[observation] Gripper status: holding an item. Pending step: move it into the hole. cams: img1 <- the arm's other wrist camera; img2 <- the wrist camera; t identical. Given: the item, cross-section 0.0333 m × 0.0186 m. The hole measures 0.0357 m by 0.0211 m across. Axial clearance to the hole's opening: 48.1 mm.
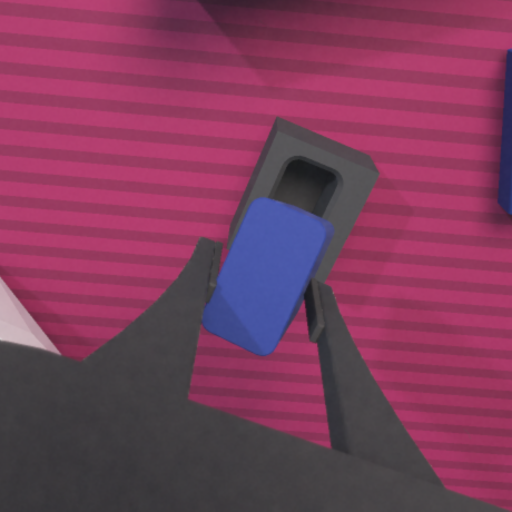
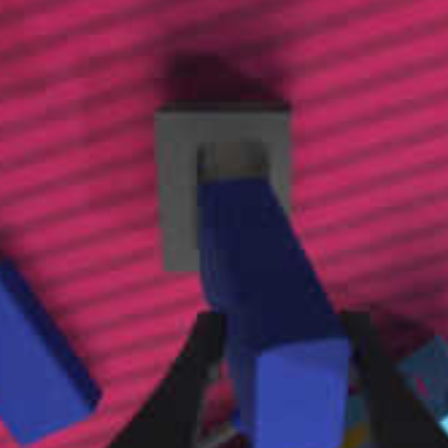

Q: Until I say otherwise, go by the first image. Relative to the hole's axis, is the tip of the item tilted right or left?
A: right

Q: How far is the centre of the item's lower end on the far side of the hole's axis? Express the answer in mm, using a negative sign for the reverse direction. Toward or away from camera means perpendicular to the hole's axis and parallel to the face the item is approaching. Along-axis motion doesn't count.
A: 0.2

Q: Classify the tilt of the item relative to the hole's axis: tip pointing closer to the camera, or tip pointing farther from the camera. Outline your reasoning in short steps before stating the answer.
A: Tip at (289, 260)
50 mm back along its center line: (269, 272)
If it were straight, that would be at (296, 342)
The difference has a component of 65.2 px closer to the camera
At about 3.6 px/mm, that's 65.2 / 3.6 = 18.1 mm
Its tail end leans asin(18.1 / 50) = 21° that way, so its tip points farther from the camera
=> farther

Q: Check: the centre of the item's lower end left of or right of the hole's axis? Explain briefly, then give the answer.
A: Tip at (289, 260), hole at (298, 208)
Gap along the axis ≈ 48.1 mm
Pushed straight in, it lands at (285, 210)
Its miss has a component of 12.4 px left
Scale that way ≈ 2.58 px/mm
Offset = 12.4 / 2.58 = 4.8 mm
=> left
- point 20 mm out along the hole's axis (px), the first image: (300, 227)
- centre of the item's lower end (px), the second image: (234, 235)
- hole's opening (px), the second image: (230, 198)
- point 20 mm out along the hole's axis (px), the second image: (226, 215)
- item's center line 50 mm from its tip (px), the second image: (284, 361)
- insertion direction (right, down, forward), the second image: [0.00, -0.36, 0.93]
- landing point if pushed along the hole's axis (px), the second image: (243, 190)
